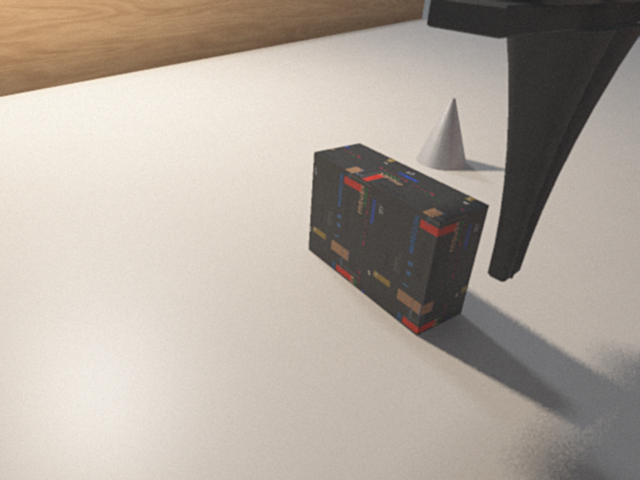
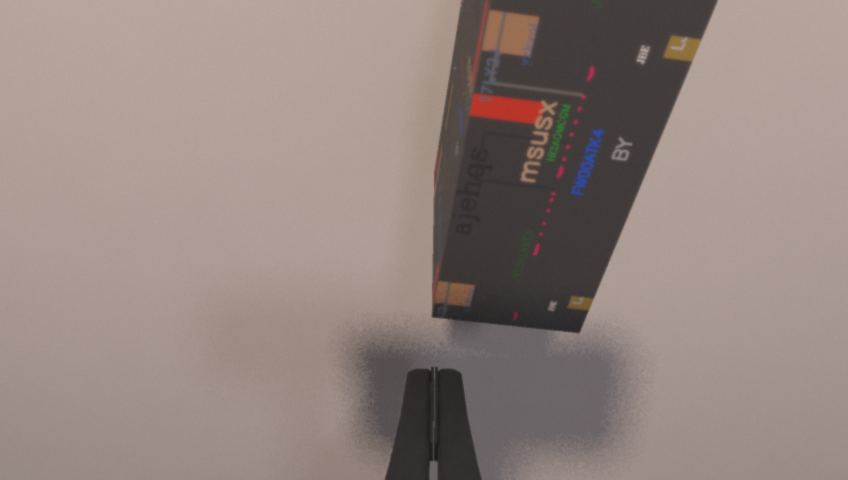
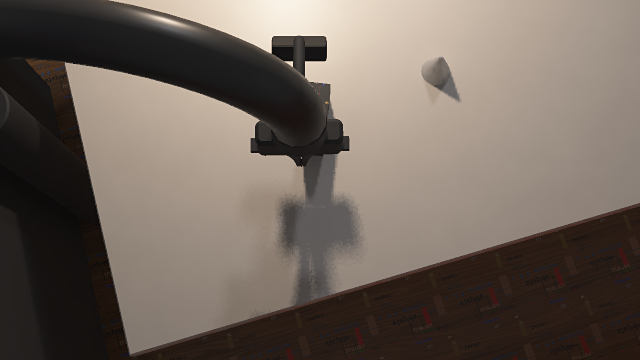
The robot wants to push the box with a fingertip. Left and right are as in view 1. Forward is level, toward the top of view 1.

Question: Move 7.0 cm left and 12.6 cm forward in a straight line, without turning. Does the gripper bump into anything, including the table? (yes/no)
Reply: yes
